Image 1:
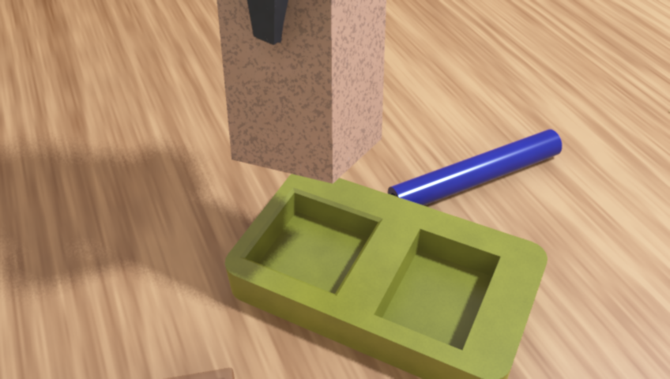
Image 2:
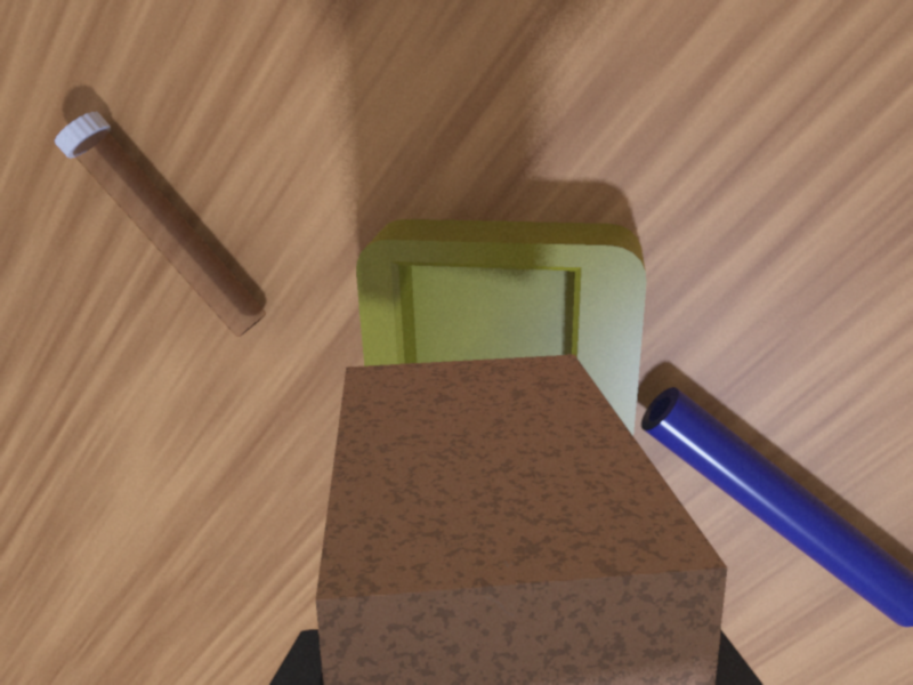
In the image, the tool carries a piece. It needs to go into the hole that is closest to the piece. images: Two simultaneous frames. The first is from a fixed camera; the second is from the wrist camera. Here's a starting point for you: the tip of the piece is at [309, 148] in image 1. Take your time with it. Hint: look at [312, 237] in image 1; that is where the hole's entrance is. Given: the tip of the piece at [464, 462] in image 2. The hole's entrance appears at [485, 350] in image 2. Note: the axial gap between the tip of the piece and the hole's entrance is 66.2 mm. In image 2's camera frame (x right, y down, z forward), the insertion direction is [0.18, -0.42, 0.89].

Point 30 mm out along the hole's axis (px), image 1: [309, 202]
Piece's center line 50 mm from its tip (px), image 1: [306, 53]
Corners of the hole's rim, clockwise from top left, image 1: [294, 190], [378, 219], [334, 292], [244, 255]
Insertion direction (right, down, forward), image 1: [0.03, 0.70, 0.71]
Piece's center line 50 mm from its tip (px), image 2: [490, 585]
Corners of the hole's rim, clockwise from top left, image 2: [396, 267], [575, 273], [568, 429], [406, 418]
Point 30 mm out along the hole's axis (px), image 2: [471, 394]
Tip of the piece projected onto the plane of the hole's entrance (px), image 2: [496, 351]
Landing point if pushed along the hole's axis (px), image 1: [315, 232]
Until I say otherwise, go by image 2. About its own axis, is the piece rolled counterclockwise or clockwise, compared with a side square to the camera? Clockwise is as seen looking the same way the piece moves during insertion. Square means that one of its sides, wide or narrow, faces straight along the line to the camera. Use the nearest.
Clockwise
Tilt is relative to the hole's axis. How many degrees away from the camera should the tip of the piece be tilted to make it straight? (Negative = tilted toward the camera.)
-10°
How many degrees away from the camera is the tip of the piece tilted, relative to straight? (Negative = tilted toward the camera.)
10°
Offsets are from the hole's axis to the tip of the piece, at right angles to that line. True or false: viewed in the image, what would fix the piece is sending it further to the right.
False
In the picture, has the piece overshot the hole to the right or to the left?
It has overshot to the right.
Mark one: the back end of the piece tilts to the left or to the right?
right
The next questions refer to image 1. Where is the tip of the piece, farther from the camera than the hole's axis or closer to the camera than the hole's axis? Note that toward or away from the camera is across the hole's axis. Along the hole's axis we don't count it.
Farther
